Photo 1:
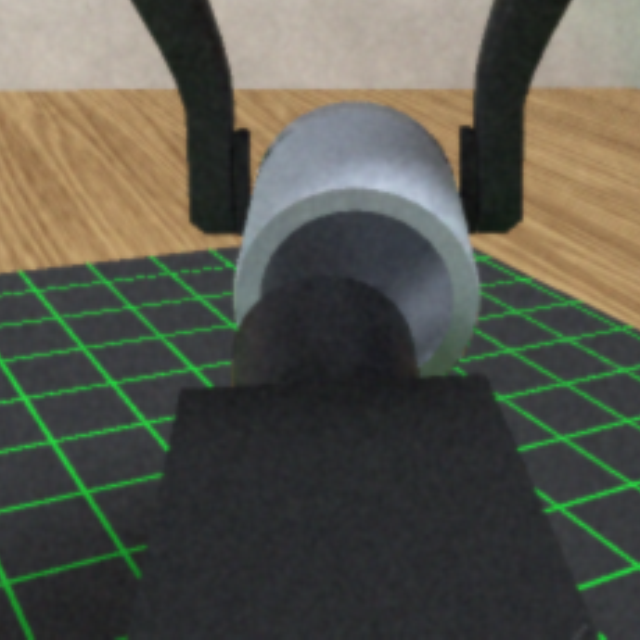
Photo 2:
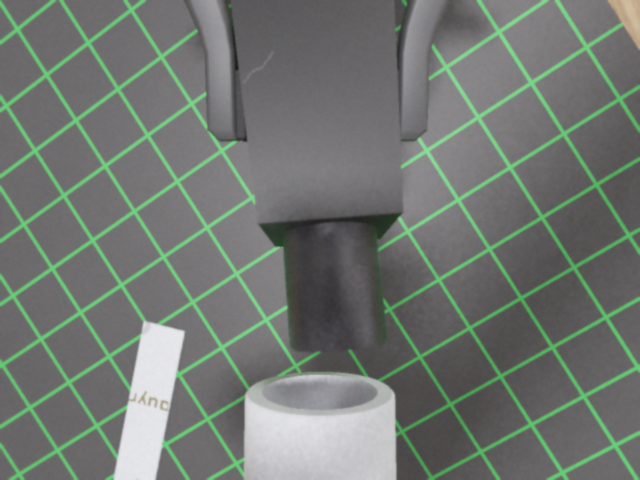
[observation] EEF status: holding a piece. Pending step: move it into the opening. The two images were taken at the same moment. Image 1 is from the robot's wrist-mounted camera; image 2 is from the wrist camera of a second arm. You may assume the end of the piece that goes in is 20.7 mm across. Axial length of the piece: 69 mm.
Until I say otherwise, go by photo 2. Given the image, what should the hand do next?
Swing the piece's tail end 5° right and 5° closer to the camera, pivoting on its tip. Shift the piece 3.9 mm left and 1.4 mm closer to the camera. Then guide it straight in.
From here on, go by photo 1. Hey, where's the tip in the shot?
(322, 349)
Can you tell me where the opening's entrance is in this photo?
(356, 300)
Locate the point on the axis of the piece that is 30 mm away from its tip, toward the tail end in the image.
(341, 564)
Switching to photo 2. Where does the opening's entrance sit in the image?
(320, 389)
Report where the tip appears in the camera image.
(338, 345)
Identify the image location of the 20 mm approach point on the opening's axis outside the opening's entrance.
(320, 291)
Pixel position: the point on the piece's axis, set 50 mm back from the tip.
(320, 124)
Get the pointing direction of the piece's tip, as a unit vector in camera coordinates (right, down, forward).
[0.08, 0.98, -0.17]
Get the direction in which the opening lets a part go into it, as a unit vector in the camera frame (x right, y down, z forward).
[0.00, 1.00, -0.08]
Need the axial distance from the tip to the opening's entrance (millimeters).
8.7 mm
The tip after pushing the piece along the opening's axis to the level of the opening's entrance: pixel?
(338, 388)
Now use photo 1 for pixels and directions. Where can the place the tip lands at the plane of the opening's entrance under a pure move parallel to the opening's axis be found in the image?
(324, 310)
